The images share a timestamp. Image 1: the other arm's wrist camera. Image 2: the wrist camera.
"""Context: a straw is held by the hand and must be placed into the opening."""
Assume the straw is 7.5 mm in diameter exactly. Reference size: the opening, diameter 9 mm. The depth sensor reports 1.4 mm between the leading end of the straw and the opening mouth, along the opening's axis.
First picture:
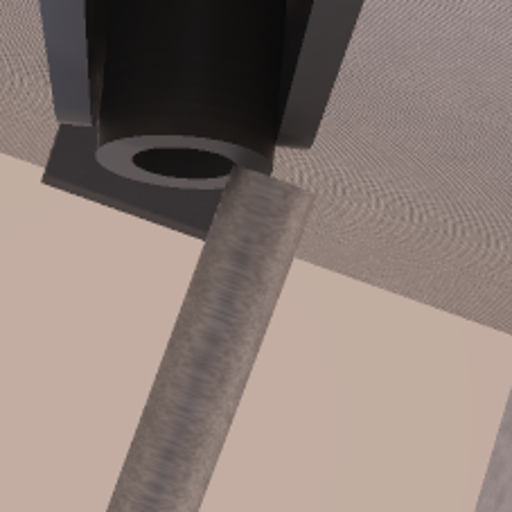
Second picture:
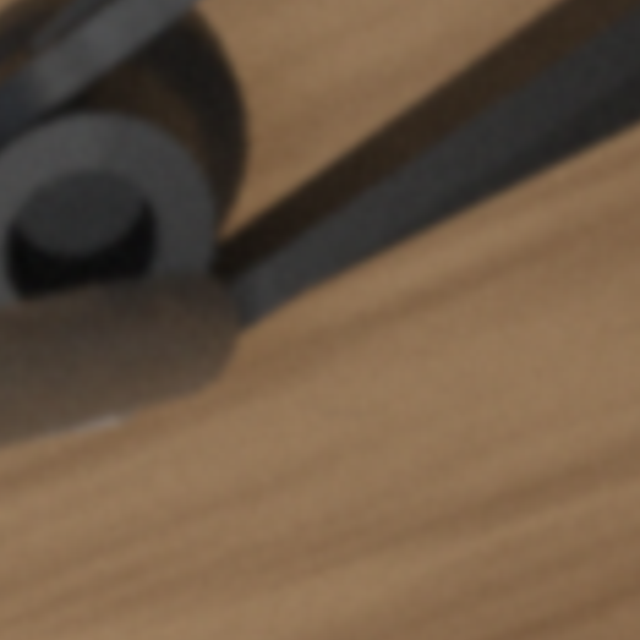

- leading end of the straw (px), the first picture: (274, 181)
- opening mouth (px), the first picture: (184, 163)
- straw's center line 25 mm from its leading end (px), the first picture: (172, 457)
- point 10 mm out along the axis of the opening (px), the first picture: (174, 278)
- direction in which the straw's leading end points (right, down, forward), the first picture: [0.34, -0.93, -0.13]
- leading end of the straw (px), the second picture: (175, 335)
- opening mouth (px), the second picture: (80, 246)
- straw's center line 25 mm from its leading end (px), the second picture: (32, 370)
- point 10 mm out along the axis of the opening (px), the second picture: (80, 271)
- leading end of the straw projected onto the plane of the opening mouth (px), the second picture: (175, 331)
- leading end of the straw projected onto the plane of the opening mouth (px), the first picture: (276, 164)
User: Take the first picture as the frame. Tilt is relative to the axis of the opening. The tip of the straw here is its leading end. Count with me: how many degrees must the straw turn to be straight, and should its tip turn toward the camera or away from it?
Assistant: 13 degrees, away from the camera.
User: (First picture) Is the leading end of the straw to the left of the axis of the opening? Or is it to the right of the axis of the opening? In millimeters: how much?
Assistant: right, 8 mm
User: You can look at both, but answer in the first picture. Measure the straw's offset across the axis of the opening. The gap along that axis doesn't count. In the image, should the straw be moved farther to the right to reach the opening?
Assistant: No
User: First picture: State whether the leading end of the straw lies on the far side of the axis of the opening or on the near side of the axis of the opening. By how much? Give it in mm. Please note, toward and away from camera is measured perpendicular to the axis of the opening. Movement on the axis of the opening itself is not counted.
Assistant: near side, 2 mm
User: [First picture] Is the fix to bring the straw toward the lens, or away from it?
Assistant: Away from the lens, 2 mm.
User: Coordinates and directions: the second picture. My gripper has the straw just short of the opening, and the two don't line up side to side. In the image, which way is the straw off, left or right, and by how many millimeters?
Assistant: Right, 6 mm
